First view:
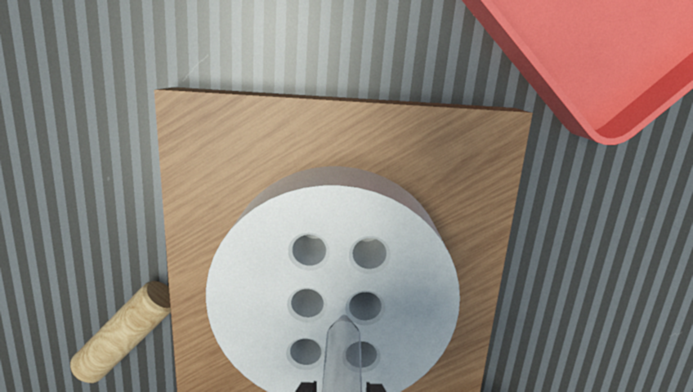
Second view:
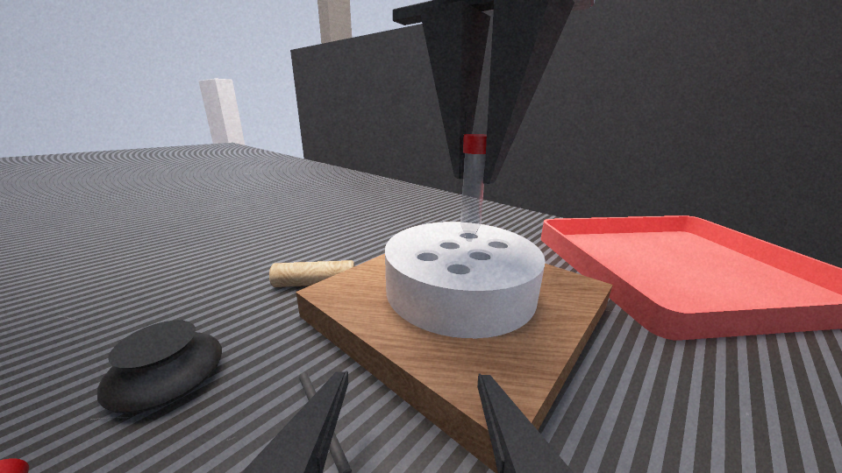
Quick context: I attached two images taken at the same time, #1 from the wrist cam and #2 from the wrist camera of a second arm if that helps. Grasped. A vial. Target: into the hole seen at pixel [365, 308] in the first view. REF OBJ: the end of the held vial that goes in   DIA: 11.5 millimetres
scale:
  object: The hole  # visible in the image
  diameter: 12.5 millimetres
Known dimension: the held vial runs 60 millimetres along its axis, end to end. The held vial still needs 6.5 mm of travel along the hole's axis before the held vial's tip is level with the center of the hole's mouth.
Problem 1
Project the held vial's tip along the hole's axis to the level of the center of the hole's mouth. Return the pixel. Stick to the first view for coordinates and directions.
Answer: [344, 308]
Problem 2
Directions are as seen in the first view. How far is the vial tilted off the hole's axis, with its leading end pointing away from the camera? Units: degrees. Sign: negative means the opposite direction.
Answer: 0
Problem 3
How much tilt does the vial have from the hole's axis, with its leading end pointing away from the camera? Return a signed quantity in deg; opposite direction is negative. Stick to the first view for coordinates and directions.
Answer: 0
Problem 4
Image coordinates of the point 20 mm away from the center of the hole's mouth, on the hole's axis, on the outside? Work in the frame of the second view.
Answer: [483, 222]
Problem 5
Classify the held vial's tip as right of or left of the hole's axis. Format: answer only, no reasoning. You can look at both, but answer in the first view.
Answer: Left
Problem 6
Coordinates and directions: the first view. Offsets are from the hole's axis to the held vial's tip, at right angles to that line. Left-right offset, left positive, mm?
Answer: 7.9 mm
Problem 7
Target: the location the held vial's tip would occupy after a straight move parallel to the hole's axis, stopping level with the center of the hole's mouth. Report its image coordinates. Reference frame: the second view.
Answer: [468, 250]
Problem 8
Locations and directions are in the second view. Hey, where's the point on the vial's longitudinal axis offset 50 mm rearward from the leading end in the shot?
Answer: [475, 155]
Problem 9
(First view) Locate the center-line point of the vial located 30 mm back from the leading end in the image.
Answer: [342, 376]
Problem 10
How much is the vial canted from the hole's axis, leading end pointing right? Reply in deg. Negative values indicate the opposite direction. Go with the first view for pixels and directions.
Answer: 0
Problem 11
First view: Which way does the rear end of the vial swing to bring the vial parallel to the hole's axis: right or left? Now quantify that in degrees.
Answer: 0°
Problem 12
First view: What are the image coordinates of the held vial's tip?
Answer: [344, 318]
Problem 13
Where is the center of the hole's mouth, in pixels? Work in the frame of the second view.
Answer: [480, 254]
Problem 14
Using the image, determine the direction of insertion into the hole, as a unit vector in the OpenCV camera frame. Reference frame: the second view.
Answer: [-0.01, 0.92, 0.39]
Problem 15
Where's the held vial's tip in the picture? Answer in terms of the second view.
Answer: [469, 240]
